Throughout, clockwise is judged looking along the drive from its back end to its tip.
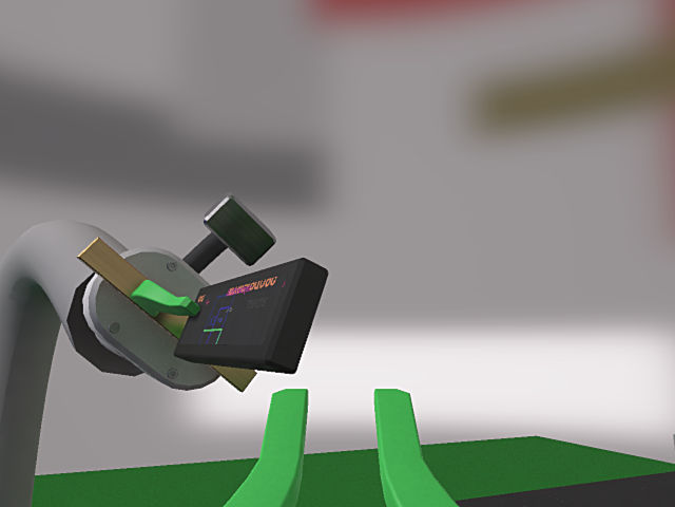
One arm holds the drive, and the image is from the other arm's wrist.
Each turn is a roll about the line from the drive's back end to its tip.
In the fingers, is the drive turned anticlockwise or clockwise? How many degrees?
Clockwise, 18°
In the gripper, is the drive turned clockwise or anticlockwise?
Clockwise
